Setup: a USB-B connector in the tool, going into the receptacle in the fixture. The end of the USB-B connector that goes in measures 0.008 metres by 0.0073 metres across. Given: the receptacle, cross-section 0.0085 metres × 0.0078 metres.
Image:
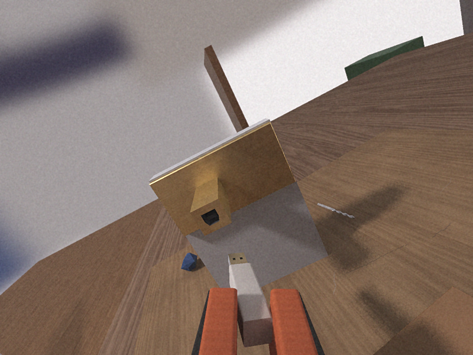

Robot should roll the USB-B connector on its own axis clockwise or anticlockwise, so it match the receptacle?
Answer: anticlockwise

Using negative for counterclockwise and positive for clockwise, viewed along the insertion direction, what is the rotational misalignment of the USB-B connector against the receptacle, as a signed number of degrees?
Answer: +26.5°

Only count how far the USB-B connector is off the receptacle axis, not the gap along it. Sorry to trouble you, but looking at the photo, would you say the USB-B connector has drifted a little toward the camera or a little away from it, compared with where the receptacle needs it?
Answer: away

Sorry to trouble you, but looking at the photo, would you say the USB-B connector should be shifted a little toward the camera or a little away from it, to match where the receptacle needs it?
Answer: toward

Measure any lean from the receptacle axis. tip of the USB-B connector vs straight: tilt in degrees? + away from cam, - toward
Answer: +7.5°

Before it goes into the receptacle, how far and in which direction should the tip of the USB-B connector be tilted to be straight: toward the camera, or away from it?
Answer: 7.5° toward the camera

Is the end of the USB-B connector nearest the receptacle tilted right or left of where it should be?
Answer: left

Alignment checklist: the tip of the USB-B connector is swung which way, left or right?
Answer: left

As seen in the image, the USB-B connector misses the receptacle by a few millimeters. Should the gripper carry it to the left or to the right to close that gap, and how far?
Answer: To the left, 12 mm

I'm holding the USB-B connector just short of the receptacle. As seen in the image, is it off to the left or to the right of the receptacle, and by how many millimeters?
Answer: To the right, 12 mm

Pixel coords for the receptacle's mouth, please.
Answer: [211, 217]

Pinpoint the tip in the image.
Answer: [235, 259]

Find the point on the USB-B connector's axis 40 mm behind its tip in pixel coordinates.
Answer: [254, 320]

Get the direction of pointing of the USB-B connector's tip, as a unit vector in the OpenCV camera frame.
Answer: [-0.16, -0.16, 0.97]

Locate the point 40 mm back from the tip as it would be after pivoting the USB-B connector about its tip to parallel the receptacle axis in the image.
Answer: [245, 334]

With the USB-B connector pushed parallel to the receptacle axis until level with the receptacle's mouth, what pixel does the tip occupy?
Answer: [233, 244]
